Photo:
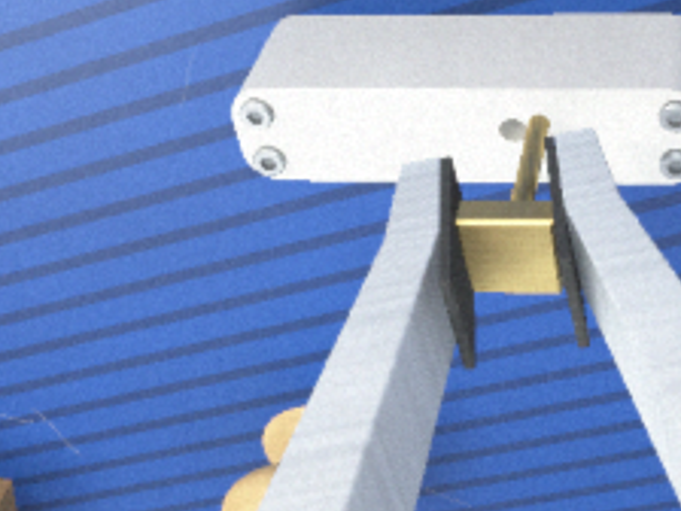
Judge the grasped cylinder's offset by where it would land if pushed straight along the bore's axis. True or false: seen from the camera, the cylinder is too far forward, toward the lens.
True

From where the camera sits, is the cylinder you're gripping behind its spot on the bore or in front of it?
In front

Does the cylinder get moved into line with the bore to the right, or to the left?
left
